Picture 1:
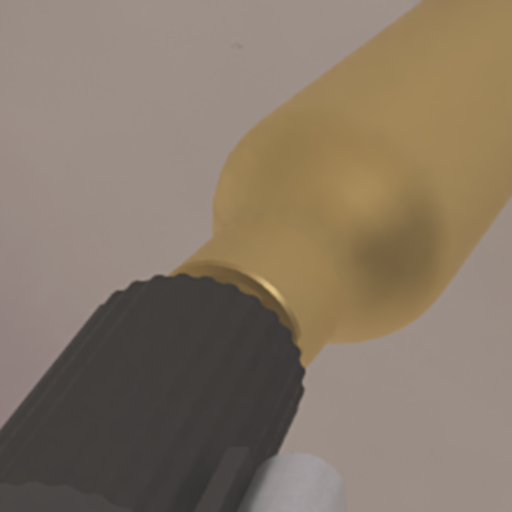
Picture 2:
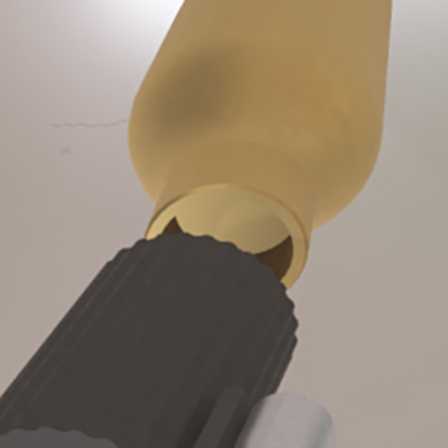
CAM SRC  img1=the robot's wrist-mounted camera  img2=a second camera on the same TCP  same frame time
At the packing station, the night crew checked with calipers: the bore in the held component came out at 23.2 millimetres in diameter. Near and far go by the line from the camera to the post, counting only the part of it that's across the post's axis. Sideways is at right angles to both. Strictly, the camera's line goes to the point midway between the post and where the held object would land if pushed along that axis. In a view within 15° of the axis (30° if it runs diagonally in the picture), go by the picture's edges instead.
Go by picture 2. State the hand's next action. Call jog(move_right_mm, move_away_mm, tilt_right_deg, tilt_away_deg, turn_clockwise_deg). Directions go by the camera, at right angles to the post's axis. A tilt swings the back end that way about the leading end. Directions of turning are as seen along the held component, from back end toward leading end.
jog(1.5, -3.3, 11, -1, 0)

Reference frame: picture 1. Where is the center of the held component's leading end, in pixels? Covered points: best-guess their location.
(194, 367)

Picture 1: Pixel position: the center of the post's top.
(225, 335)

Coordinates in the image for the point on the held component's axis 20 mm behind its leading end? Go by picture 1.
(115, 496)

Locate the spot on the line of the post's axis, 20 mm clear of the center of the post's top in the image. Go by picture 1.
(123, 439)

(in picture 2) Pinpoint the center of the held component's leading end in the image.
(195, 319)

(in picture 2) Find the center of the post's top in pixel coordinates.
(226, 251)

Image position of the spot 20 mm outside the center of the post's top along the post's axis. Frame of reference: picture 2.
(197, 358)

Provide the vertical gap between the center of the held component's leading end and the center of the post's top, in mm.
10.0 mm

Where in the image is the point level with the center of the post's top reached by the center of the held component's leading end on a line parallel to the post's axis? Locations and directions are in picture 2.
(210, 269)

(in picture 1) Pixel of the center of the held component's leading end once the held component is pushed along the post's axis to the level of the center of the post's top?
(240, 320)

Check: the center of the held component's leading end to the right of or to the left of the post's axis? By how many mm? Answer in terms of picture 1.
0.0 mm
